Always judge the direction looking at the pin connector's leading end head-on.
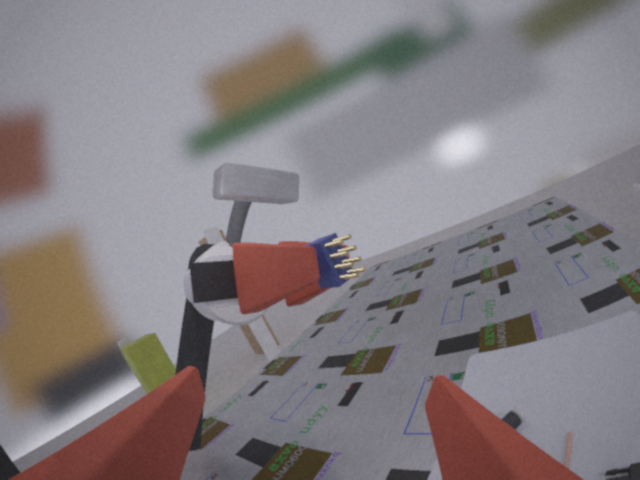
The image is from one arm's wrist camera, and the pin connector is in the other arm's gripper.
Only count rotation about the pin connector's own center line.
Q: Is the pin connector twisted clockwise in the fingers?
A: no
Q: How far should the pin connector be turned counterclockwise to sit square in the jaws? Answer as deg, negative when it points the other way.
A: -21.7
